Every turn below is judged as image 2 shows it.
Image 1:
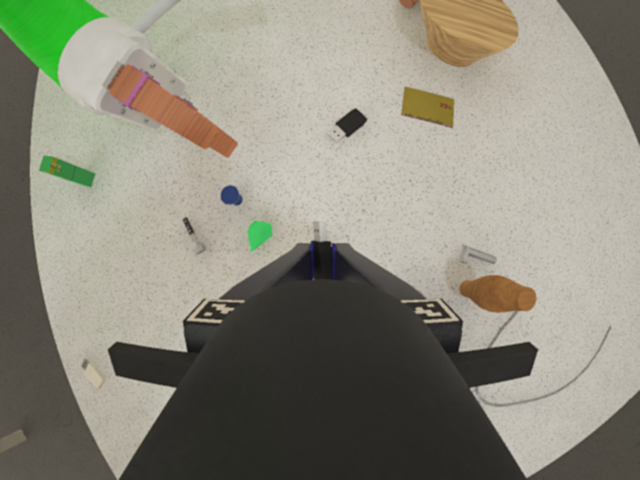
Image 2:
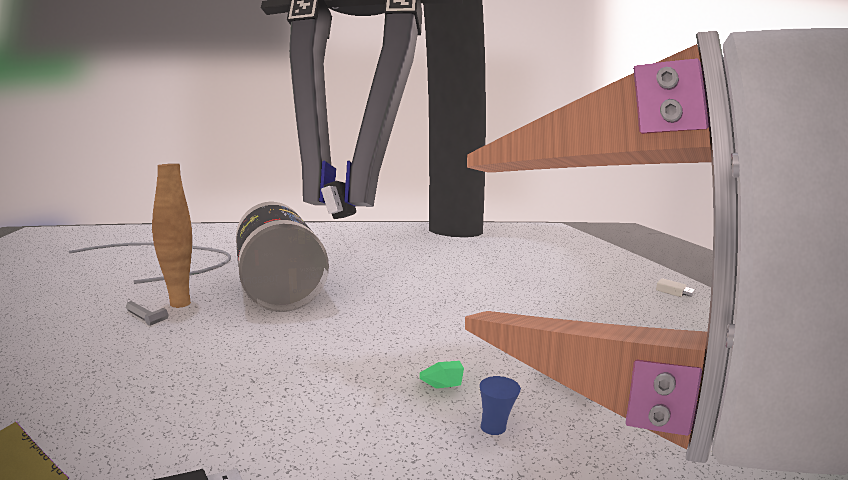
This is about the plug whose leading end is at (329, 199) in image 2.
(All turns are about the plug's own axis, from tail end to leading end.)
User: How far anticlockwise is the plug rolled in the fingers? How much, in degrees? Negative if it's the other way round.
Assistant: 19
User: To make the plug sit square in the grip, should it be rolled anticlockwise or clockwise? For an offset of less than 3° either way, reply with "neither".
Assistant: Clockwise
